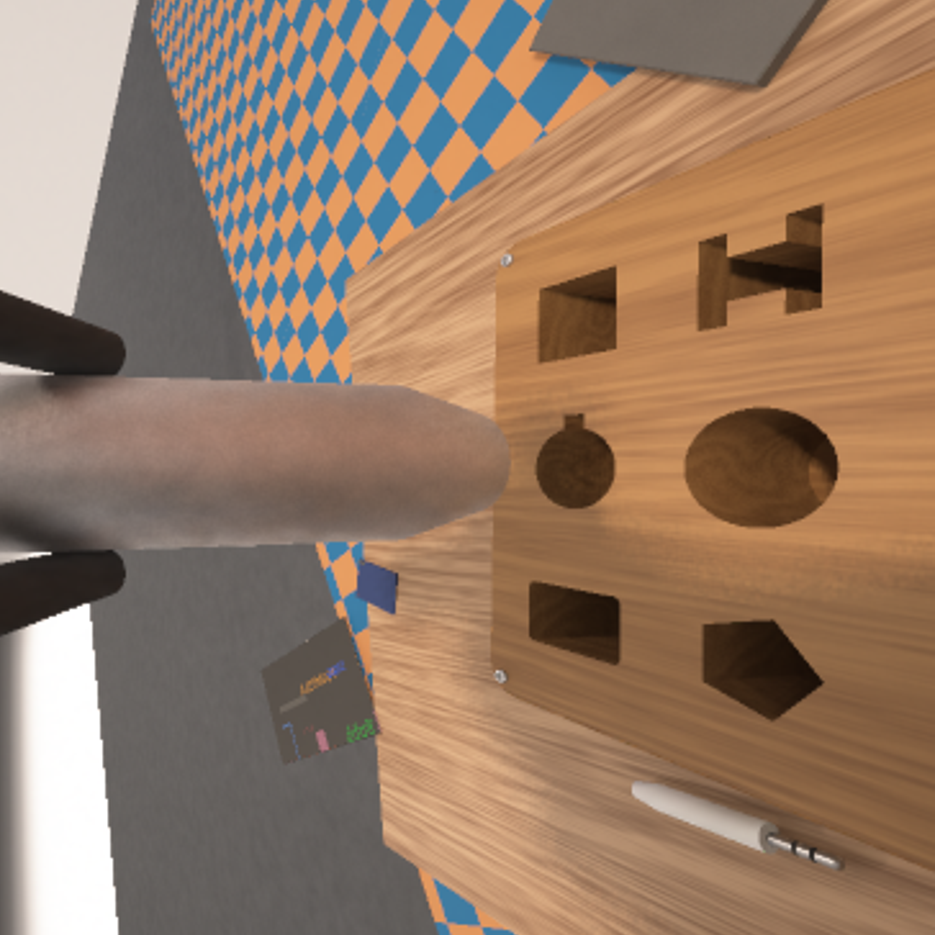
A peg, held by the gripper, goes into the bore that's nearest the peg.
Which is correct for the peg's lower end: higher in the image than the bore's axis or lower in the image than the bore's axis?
lower
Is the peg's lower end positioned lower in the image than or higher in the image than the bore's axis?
lower
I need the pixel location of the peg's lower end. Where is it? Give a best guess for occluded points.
(467, 462)
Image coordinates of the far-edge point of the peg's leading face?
(430, 461)
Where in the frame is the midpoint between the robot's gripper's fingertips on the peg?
(100, 463)
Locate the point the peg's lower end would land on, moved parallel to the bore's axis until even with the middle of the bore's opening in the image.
(797, 473)
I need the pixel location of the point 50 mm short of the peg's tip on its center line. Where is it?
(201, 463)
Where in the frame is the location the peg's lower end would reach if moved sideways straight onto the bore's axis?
(436, 456)
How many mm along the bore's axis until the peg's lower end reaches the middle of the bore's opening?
82.5 mm
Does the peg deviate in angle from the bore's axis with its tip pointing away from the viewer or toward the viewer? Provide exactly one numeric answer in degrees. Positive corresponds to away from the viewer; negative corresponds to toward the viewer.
-0.6
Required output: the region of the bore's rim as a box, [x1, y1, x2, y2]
[684, 407, 837, 528]
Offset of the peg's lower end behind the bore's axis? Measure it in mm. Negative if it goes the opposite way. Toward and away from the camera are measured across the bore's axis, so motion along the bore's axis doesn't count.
-7.2
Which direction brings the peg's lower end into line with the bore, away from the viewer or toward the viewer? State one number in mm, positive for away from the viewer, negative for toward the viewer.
7.2
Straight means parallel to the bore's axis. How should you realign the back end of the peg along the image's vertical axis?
Tilt it up
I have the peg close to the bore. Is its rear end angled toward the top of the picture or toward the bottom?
Bottom
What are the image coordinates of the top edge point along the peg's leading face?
(468, 412)
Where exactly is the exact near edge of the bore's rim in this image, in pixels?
(838, 470)
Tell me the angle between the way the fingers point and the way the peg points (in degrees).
46.8°
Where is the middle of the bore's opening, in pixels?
(753, 467)
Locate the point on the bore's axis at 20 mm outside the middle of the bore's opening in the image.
(685, 465)
